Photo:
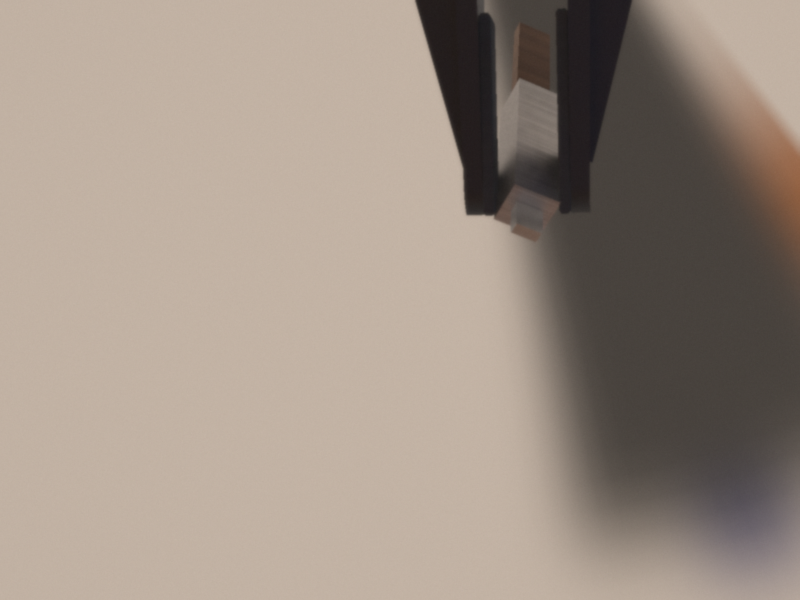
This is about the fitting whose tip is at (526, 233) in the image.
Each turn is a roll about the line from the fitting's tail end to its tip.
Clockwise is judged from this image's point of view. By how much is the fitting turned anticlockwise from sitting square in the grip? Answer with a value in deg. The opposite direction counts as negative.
-29
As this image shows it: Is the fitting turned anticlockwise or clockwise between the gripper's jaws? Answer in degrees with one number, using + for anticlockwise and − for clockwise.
-29
